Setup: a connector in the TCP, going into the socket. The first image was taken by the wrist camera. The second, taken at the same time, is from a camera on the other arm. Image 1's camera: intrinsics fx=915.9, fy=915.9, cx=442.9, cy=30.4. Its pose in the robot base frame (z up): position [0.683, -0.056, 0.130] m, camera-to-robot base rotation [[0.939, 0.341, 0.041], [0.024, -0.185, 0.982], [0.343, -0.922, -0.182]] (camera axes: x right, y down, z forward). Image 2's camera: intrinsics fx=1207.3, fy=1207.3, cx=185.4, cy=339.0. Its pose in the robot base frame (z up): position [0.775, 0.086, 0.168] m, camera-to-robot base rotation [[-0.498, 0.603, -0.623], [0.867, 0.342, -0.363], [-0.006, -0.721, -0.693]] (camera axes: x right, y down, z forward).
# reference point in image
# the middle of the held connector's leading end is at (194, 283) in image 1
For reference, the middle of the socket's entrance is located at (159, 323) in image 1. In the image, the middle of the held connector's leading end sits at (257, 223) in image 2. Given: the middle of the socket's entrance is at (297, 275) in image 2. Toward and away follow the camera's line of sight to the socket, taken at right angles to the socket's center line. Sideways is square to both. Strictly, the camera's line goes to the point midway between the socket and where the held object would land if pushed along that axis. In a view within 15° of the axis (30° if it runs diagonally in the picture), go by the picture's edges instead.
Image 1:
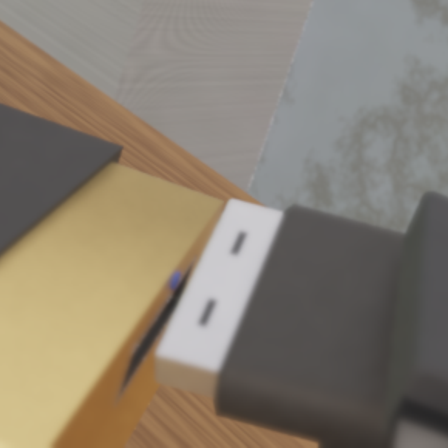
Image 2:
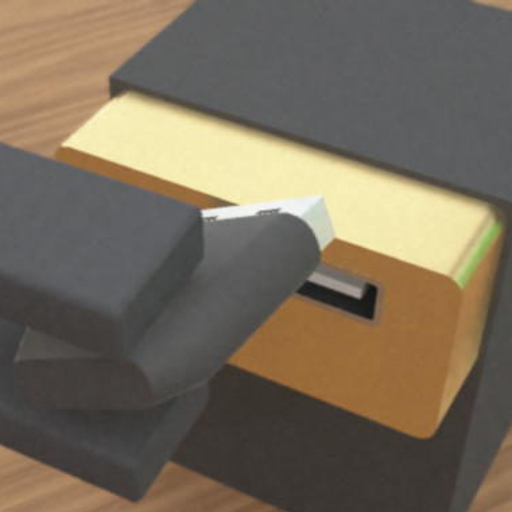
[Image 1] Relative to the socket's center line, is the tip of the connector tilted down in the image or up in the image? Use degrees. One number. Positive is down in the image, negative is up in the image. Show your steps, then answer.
Tip at (194, 283)
20 mm back along its center line: (372, 331)
If it were straight, that would be at (368, 344)
The difference has a component of 12.7 px up in the image
At about 9.71 px/mm, that's 12.7 / 9.71 = 1.3 mm
Its rear end leans asin(1.3 / 20) = 4° that way, so its tip points down in the image
Answer: +4

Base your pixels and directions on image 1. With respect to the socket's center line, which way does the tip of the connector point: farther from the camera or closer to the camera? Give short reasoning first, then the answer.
Tip at (194, 283)
20 mm back along its center line: (372, 331)
If it were straight, that would be at (368, 344)
The difference has a component of 1.4 px closer to the camera
At about 0.76 px/mm, that's 1.4 / 0.76 = 1.8 mm
Its rear end leans asin(1.8 / 20) = 5° that way, so its tip points farther from the camera
Answer: farther

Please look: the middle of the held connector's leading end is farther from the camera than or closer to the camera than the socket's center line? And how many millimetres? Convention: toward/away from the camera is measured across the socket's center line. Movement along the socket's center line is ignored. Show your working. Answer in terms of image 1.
Image 1: tip at (194, 283), socket at (159, 323)
Image 2: tip at (257, 223), socket at (297, 275)
Let g be the gap along the axis, d the offset away from image 1's camera, and s the offset downward in image 1
s ≈ -5.1 mm
In image 1 it looks 1.9 mm out along the axis: 0.99 g + 0.13 d = 1.9
In image 2 it looks -7.7 mm across the axis (right is positive): 0.99 d - 0.11 s = -7.7
Solving: g = 3.0 mm, d = -8.3 mm
Answer: closer, 8.3 mm

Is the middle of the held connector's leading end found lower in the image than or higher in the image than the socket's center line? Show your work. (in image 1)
Tip at (194, 283), socket at (159, 323)
Gap along the axis ≈ 3.0 mm
Pushed straight in, it lands at (168, 274)
Its miss has a component of 49.2 px up in the image
Scale that way ≈ 9.59 px/mm
Offset = 49.2 / 9.59 = 5.1 mm
Answer: higher

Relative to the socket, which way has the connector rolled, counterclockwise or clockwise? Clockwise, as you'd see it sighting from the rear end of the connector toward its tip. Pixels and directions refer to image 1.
counterclockwise

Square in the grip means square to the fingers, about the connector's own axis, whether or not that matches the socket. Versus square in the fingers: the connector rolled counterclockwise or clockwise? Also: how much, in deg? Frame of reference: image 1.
counterclockwise, 28°
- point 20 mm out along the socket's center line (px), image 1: (323, 380)
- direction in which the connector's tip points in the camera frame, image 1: [-0.97, -0.25, 0.02]
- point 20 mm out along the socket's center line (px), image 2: (221, 374)
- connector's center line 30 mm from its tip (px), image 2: (115, 351)
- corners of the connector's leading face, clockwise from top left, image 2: (183, 212), (324, 194), (337, 235), (197, 249)
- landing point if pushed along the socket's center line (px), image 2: (268, 210)

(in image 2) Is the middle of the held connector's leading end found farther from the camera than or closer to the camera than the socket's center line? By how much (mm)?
closer, 5.8 mm
